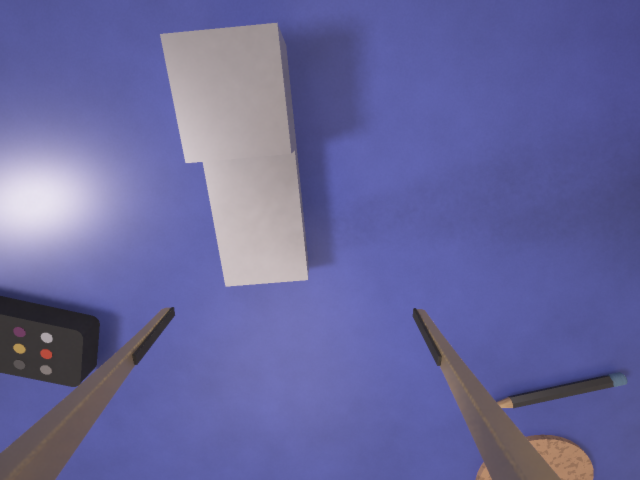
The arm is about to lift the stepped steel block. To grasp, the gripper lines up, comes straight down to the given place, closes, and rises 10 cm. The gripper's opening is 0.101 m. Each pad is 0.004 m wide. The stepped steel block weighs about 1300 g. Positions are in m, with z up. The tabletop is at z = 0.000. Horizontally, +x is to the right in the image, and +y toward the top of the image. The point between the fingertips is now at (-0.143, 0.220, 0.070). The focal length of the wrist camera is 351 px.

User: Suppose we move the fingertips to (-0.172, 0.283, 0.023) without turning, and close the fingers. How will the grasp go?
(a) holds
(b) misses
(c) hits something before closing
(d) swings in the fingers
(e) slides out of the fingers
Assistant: a
